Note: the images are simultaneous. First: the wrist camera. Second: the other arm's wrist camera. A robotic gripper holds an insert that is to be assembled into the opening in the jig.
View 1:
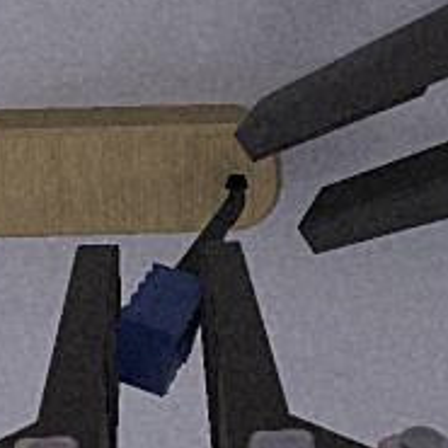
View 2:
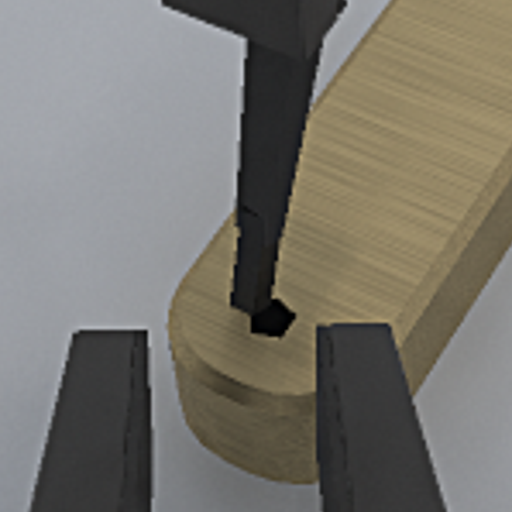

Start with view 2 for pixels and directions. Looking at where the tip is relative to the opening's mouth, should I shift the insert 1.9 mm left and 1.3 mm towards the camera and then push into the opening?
No. That move goes the wrong way. Tilt the insert's tail end 11° left and 13° towards the camera, pivoting on its tip. Turn it 15° counterclockwise, as seen from its tail end. Move the insert 1.9 mm right and 1.3 mm towards the camera. Then push it straight in.
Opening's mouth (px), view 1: [236, 183]
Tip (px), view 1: [237, 197]
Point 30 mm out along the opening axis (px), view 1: [251, 252]
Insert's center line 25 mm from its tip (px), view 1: [205, 250]
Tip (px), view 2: [249, 301]
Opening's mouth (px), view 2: [271, 318]
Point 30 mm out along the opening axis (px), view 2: [249, 102]
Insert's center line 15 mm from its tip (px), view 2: [266, 171]
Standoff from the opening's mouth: 1.2 mm
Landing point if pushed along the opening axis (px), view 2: [250, 309]
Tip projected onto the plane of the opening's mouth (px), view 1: [237, 195]
